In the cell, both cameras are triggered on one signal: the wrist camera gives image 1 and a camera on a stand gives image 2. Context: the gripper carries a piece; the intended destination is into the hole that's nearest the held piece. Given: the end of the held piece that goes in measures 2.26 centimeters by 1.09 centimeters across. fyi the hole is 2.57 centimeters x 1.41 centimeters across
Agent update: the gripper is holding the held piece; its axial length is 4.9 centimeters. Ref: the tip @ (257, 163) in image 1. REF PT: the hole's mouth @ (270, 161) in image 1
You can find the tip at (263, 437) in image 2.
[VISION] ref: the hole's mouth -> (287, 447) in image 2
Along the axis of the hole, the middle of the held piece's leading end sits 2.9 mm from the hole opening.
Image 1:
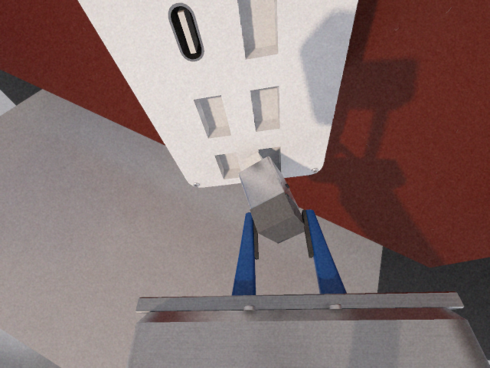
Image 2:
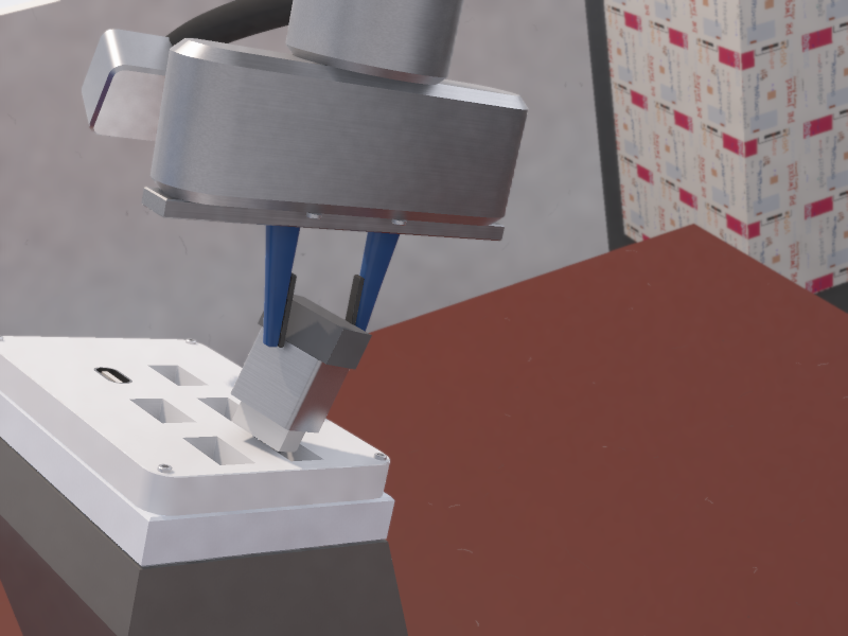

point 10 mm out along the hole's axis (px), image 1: (272, 173)
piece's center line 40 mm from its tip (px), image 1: (279, 217)
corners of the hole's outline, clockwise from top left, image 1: (258, 149), (280, 146), (281, 172), (261, 174)
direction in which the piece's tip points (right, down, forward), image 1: [-0.29, -0.80, 0.54]
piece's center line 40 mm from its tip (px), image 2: (312, 334)
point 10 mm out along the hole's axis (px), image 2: (292, 420)
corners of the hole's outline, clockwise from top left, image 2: (251, 434), (284, 433), (324, 459), (291, 461)
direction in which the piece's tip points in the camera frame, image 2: [-0.44, 0.90, 0.09]
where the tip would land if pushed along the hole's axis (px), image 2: (261, 445)
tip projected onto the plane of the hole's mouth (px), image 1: (256, 160)
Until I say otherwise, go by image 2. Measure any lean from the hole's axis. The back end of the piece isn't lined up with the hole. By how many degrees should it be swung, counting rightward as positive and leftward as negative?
-14°
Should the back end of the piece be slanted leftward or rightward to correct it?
It should be slanted leftward.
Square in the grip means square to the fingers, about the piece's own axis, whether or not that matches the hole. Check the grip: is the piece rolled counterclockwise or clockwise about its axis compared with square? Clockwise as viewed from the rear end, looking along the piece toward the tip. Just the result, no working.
counterclockwise
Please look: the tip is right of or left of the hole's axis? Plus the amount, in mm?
left, 9 mm
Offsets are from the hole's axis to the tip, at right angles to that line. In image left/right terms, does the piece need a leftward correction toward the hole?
No
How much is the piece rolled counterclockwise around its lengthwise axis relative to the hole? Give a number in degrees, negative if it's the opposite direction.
19
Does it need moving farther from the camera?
Yes.
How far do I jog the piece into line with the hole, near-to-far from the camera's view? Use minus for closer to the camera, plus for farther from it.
+3 mm
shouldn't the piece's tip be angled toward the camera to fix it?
no
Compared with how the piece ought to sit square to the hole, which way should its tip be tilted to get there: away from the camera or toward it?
Away from the camera
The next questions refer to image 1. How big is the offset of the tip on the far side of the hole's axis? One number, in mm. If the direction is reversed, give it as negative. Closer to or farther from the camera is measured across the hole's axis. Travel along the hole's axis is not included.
-3
